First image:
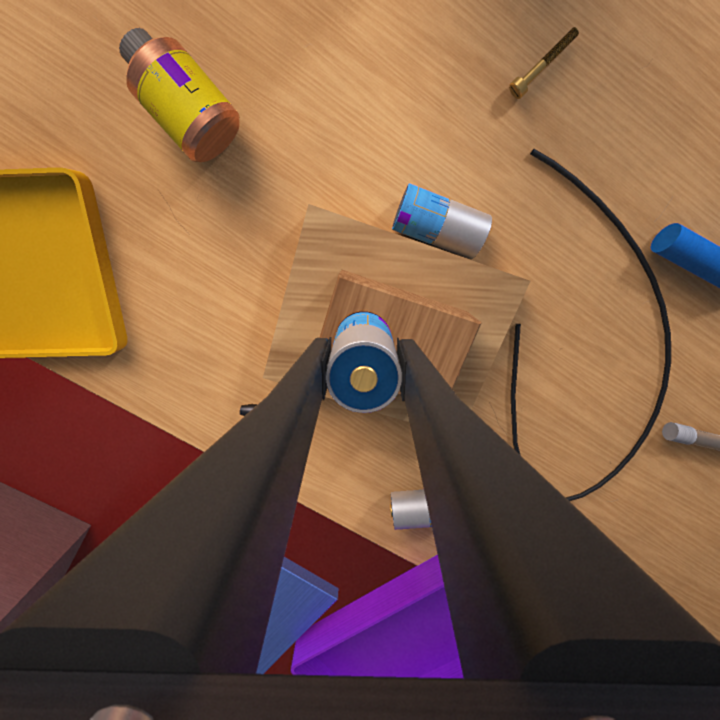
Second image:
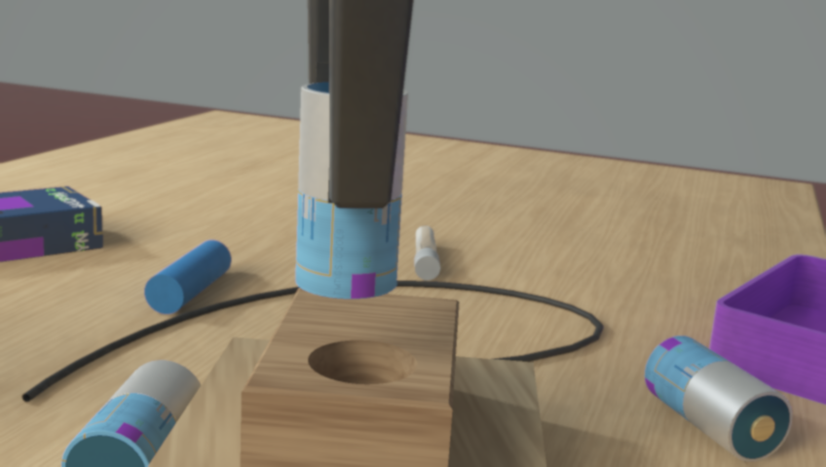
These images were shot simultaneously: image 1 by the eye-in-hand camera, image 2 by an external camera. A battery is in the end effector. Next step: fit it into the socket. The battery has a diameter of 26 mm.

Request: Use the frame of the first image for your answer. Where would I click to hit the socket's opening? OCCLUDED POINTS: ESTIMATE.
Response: [363, 338]

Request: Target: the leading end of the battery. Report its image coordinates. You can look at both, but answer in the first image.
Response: [363, 339]

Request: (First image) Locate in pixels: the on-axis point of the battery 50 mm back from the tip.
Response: [363, 378]

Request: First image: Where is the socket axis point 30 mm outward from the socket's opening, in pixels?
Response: [363, 356]

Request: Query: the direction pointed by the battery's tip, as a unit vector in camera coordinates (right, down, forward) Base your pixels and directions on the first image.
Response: [0.01, -0.31, 0.95]

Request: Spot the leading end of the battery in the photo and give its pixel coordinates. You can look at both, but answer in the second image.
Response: [346, 283]

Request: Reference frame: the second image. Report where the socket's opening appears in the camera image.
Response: [362, 361]

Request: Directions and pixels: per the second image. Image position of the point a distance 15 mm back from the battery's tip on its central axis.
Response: [348, 226]

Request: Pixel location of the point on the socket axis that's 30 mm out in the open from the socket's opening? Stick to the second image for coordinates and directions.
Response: [368, 253]

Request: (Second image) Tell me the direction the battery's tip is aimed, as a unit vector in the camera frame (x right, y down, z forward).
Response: [-0.06, 0.96, 0.27]

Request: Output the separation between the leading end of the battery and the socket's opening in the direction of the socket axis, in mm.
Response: 21.9 mm

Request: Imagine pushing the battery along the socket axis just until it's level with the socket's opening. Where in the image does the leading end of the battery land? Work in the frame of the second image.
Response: [342, 361]

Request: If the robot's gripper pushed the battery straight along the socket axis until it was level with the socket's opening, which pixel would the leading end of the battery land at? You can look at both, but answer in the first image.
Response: [363, 328]
